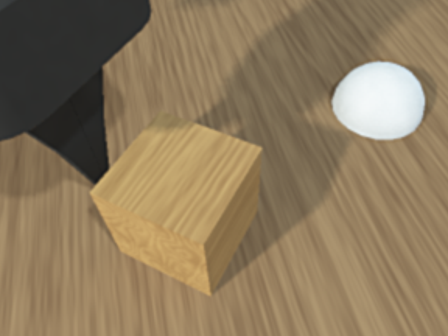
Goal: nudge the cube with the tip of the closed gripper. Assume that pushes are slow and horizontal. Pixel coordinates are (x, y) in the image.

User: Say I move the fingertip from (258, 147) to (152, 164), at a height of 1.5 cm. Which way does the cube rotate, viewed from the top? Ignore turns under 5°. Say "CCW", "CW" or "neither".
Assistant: CCW
